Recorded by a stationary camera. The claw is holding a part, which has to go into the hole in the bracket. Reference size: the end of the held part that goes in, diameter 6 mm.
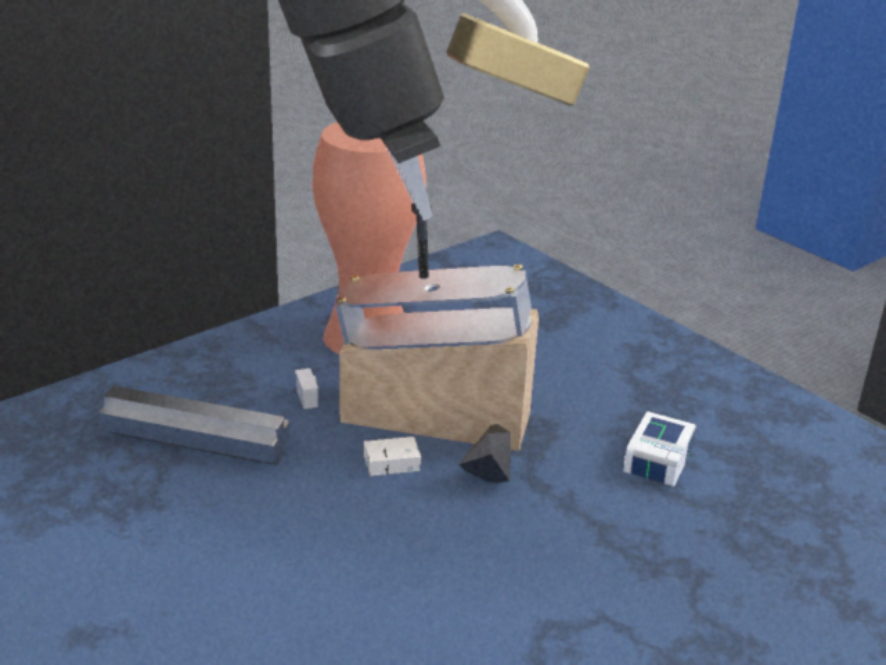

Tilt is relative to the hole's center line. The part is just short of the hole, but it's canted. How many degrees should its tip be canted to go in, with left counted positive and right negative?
-8°
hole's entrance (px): [432, 287]
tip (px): [424, 277]
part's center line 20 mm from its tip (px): [422, 243]
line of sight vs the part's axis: 66°
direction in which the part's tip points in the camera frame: [0.03, 0.89, 0.45]
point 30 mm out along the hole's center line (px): [422, 238]
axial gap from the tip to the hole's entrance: 7.2 mm
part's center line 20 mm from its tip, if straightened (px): [417, 244]
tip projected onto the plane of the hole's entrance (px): [426, 288]
